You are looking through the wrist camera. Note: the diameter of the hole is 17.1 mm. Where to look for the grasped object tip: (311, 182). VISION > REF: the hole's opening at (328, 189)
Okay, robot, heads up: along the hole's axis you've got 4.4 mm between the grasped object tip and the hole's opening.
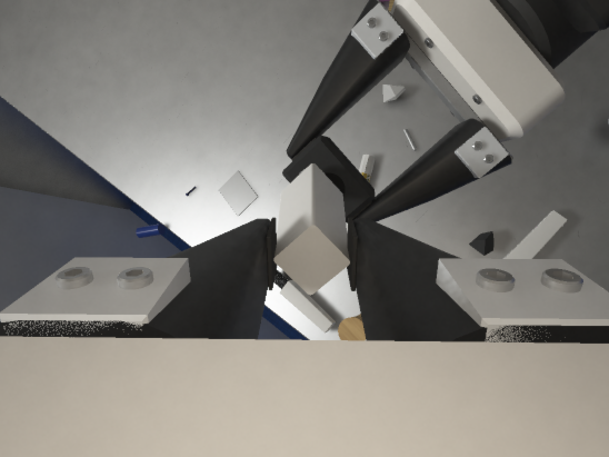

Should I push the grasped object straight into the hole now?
Not yet. Tilt the grasped object's tail end 8 degrees to the left and 8 degrees toward the top of the picture, pivoting on its tip. Shift the grasped object 7.8 mm to the right and 4.0 mm toward the bottom of the picture. Then push it straight in.
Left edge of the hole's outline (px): (311, 189)
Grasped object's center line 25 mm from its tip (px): (311, 194)
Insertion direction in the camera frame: [0.18, -0.22, 0.96]
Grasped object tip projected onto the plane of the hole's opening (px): (313, 181)
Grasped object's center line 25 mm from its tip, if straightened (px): (304, 186)
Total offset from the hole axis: 8.8 mm
